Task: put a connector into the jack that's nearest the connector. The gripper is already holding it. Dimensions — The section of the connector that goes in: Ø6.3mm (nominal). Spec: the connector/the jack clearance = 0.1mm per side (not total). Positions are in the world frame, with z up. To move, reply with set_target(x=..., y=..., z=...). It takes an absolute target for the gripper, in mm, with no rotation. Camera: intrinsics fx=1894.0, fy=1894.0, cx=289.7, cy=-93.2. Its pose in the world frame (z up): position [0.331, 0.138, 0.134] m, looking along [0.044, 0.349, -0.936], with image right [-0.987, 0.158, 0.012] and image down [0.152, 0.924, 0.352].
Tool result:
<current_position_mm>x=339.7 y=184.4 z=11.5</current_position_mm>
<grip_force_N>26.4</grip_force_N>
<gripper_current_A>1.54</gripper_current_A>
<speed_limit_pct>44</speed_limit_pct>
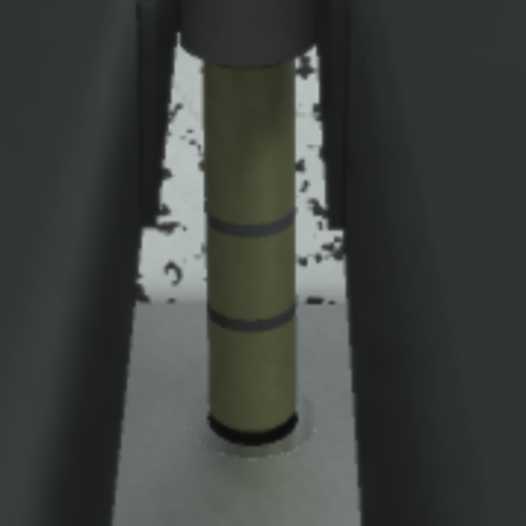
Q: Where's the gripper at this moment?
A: x=339.7 y=184.4 z=11.5
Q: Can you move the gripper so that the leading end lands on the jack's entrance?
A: set_target(x=339.7, y=184.6, z=11.6)
